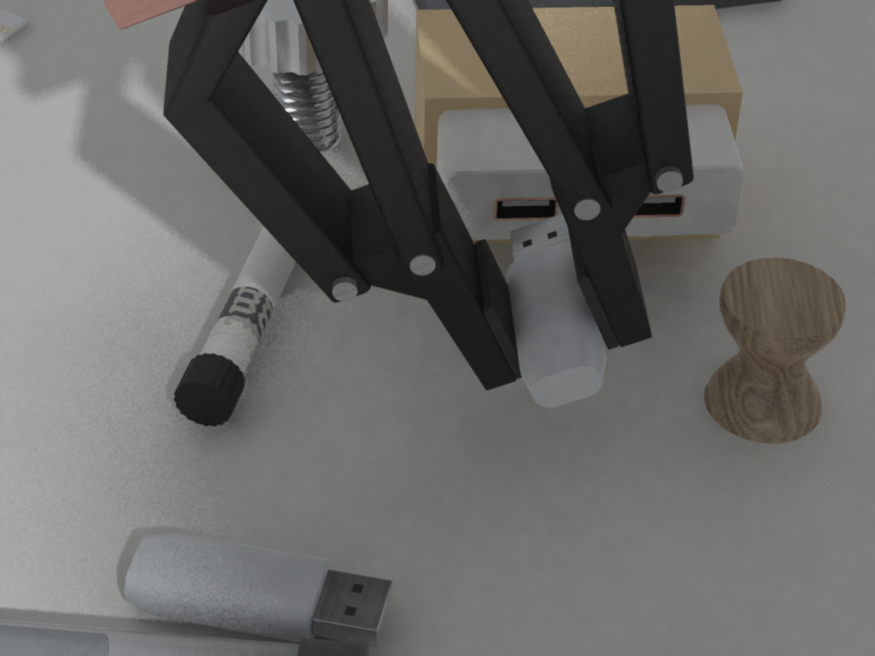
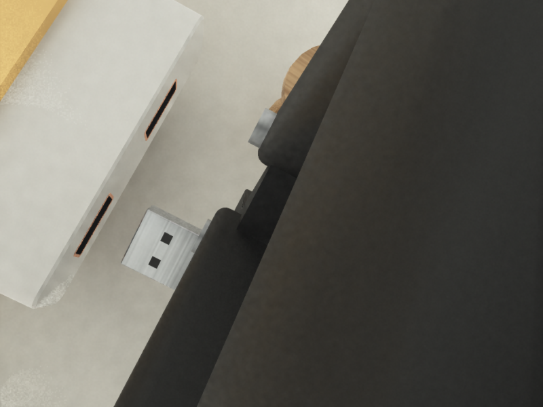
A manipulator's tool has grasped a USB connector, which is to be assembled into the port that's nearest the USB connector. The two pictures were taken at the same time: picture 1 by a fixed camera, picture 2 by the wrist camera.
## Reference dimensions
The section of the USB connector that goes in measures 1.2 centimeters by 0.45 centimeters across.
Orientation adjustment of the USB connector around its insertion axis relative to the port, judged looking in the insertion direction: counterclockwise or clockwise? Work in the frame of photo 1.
clockwise
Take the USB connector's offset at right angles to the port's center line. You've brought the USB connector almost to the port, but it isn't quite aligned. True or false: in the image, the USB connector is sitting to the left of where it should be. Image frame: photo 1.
False
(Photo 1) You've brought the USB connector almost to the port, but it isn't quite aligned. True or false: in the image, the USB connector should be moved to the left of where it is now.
True
